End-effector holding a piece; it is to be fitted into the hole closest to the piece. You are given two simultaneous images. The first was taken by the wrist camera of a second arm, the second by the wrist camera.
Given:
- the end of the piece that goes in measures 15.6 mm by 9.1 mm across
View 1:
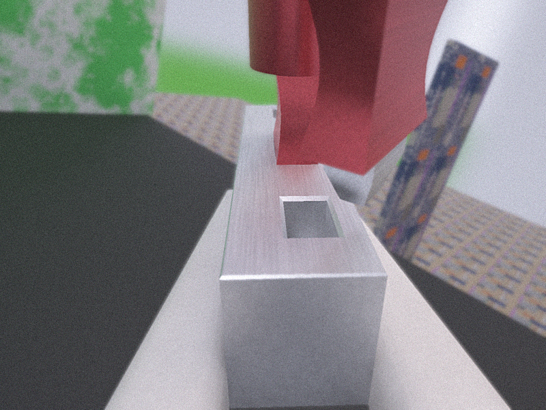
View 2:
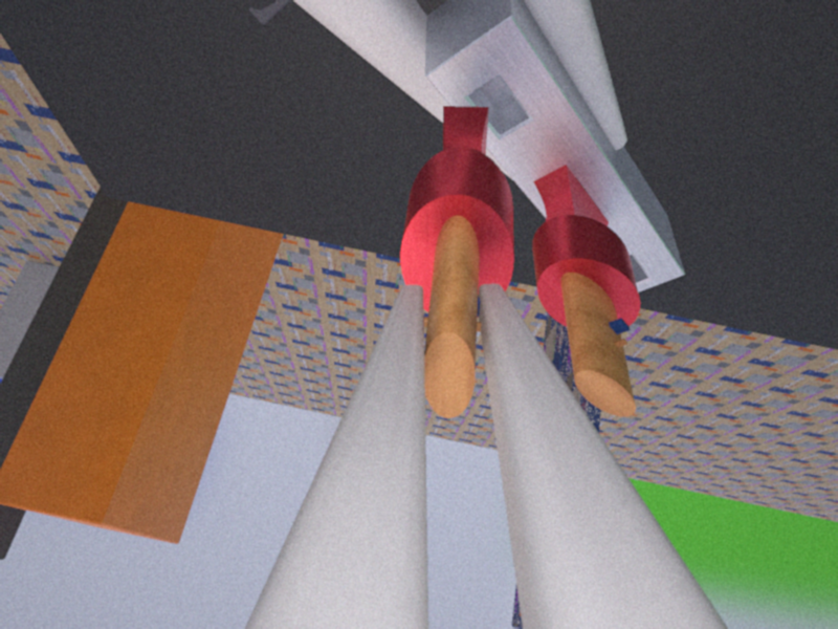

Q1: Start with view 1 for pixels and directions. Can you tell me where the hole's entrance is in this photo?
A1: (309, 214)
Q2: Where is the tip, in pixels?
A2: (360, 193)
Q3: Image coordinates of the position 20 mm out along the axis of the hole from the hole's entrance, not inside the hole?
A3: (312, 118)
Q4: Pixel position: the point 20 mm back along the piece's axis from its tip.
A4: (375, 89)
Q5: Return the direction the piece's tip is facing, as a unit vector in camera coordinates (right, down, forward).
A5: [-0.01, 0.85, 0.53]
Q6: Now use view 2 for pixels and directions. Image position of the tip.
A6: (465, 132)
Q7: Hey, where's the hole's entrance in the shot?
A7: (499, 108)
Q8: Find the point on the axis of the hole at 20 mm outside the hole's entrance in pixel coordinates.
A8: (503, 155)
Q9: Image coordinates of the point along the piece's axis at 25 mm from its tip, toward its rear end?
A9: (461, 189)
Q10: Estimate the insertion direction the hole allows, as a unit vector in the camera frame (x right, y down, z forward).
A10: [0.03, -0.81, 0.59]
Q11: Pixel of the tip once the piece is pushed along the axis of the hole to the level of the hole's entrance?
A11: (465, 119)
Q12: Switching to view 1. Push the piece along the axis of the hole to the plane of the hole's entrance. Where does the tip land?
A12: (358, 220)
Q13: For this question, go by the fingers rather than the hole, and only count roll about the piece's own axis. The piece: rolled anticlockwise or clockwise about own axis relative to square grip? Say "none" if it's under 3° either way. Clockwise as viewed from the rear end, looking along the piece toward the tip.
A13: none
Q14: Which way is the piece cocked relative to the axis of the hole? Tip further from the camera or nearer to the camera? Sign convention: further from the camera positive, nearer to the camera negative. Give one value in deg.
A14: 4.9
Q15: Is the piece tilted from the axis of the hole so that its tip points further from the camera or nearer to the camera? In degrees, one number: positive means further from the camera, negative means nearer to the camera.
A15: 4.9
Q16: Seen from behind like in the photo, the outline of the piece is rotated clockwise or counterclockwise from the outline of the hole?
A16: clockwise
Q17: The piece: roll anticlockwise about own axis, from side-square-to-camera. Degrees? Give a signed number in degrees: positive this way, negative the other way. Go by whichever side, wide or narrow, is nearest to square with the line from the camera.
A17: -20.2
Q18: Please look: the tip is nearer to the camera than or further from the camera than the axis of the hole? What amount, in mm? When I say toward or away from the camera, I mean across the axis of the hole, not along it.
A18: 0.9 mm nearer
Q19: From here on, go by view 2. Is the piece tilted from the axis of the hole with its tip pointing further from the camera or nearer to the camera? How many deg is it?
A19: 4.1° further
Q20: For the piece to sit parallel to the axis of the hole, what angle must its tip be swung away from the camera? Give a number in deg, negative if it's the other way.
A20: -4.1
